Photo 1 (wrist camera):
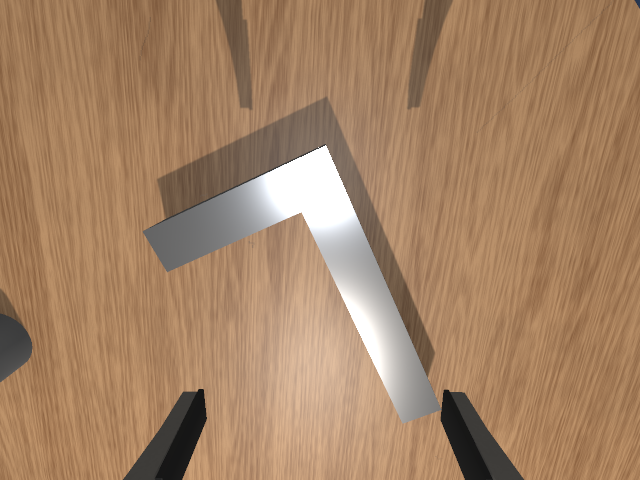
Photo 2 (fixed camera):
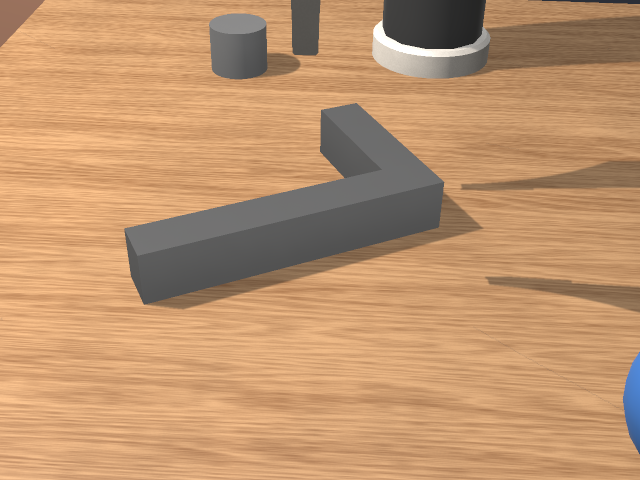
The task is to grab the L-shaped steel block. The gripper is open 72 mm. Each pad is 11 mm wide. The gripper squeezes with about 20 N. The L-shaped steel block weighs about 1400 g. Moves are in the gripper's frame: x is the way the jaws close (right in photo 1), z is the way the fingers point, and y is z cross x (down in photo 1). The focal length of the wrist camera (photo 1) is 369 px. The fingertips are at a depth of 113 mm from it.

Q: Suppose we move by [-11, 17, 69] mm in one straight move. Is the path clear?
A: Yes.
